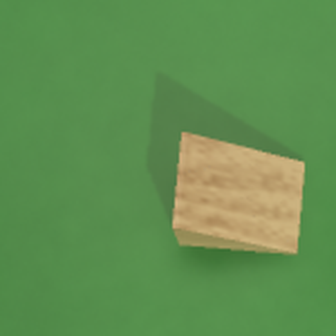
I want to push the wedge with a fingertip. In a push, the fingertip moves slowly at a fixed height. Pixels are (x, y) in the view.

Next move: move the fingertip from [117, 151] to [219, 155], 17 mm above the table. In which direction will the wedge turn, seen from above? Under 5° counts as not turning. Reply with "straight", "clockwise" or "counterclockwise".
clockwise

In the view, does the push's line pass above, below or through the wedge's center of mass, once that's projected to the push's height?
Above it

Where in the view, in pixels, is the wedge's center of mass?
[225, 196]

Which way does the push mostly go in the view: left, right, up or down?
right
